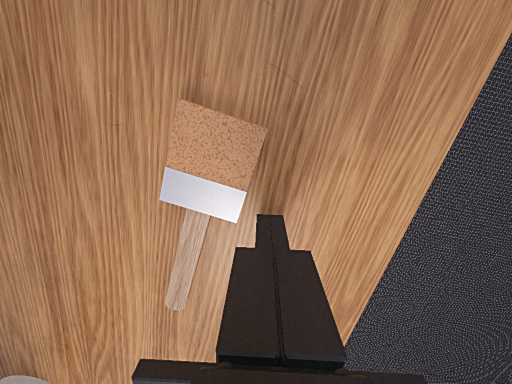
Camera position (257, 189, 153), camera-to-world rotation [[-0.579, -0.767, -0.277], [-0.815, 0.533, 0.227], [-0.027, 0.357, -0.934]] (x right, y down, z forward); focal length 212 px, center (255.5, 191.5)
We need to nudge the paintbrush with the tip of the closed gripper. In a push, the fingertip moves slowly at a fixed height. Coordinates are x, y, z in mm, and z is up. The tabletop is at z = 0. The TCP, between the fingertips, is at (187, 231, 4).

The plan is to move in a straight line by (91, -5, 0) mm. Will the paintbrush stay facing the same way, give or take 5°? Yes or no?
No
